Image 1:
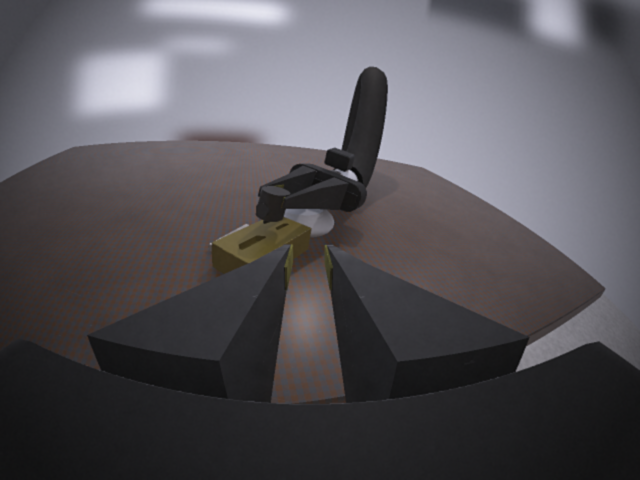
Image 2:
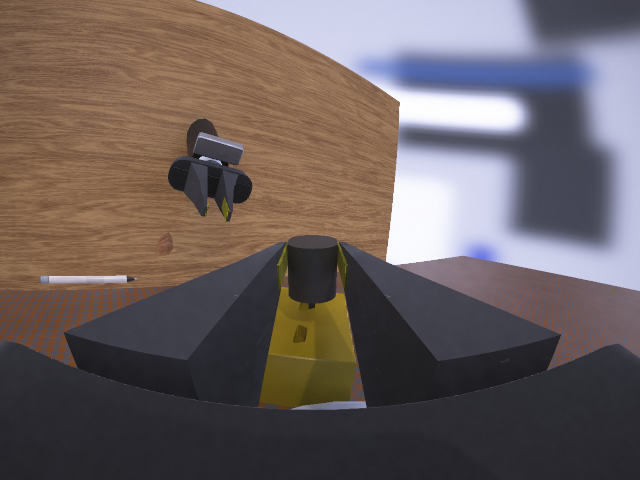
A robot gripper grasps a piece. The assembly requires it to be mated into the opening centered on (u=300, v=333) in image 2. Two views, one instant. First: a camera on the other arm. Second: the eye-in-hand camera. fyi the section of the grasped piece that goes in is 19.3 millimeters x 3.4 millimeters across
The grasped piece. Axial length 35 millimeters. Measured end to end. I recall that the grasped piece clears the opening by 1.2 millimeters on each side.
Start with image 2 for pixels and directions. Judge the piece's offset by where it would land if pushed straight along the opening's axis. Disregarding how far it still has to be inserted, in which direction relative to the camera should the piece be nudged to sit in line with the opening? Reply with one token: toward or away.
toward
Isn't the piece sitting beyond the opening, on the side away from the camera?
Yes
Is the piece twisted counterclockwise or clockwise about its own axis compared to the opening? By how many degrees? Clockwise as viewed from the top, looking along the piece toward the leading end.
Counterclockwise, 1°
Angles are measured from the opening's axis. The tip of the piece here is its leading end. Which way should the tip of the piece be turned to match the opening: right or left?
Left
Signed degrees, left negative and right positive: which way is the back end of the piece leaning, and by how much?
-5°
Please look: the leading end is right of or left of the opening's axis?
Right
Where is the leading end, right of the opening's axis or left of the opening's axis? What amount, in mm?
Right, 5 mm
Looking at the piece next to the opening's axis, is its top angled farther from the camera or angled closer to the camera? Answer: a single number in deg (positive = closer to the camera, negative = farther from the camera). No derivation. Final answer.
7
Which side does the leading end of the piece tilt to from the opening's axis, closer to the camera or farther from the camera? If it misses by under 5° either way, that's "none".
Farther
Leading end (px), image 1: (268,221)
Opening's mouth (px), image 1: (281,226)
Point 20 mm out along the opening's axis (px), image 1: (283,209)
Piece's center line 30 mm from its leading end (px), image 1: (274,195)
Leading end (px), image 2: (312,301)
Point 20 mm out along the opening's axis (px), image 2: (304,296)
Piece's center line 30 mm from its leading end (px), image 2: (312,250)
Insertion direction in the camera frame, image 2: [-0.10, 0.99, 0.10]
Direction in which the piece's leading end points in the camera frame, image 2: [-0.01, 0.98, 0.22]
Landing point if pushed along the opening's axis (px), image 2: (310,319)
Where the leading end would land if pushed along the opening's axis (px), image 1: (267,230)
